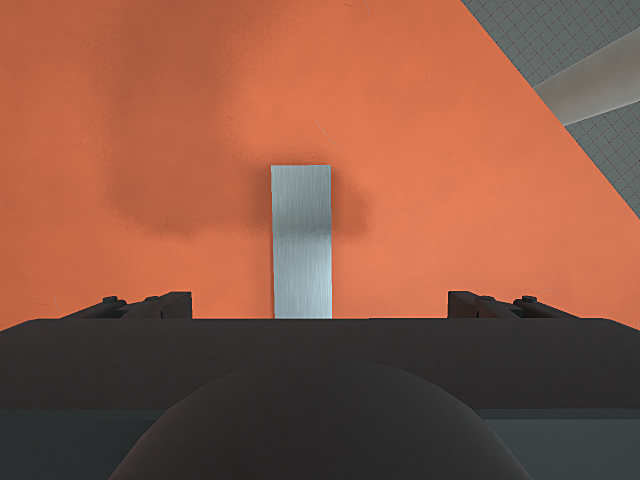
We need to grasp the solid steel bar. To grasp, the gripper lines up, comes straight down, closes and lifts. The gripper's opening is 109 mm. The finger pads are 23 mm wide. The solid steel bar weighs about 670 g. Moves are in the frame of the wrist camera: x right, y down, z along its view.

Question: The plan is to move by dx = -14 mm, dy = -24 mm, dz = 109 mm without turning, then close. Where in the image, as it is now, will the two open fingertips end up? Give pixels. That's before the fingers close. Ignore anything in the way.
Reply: [230, 251] and [373, 251]

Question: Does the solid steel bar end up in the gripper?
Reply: Yes.

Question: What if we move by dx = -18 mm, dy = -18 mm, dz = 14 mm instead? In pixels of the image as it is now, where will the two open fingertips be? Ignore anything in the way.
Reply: [166, 271] and [398, 270]

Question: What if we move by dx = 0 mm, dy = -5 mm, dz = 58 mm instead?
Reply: [229, 286] and [410, 286]
